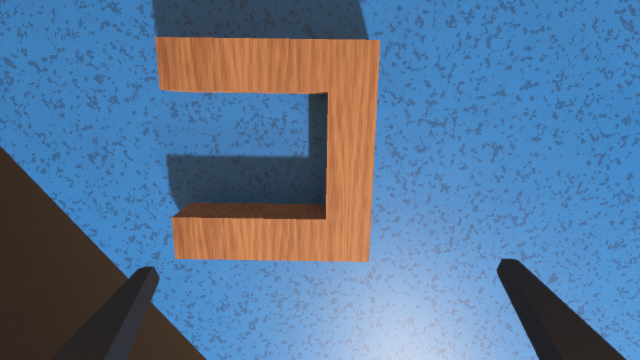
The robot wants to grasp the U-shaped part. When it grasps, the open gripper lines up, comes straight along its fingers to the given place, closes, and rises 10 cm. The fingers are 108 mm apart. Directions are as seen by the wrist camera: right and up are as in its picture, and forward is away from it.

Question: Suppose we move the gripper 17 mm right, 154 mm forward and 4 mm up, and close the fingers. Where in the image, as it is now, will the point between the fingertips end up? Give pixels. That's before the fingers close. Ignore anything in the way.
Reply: (344, 209)

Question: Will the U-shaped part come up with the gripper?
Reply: No.
